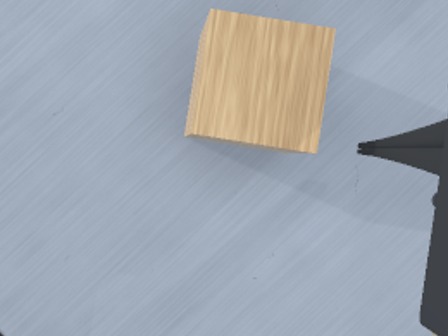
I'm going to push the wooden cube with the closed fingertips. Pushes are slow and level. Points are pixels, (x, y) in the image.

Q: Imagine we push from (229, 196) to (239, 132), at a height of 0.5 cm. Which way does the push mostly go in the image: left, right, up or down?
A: up

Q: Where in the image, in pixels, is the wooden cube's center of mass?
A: (251, 88)

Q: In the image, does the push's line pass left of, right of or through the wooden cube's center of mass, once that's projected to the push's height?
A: Through it

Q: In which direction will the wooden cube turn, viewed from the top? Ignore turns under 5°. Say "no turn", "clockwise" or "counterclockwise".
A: no turn
